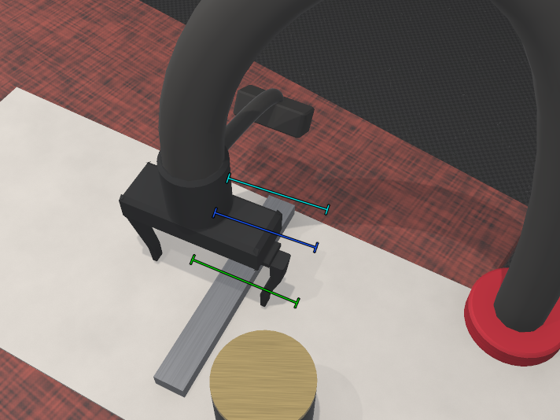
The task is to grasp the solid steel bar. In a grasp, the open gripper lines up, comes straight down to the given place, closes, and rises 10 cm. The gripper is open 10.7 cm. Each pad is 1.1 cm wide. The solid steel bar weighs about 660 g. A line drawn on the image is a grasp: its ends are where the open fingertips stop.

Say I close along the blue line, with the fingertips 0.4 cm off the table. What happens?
It swings in the fingers, since they grip too far from its center of mass.
